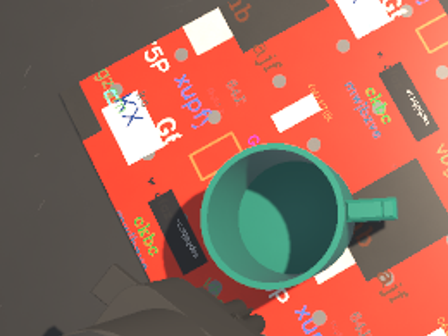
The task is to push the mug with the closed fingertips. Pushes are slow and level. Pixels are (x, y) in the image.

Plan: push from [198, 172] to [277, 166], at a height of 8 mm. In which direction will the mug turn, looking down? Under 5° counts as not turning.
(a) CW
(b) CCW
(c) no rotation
a
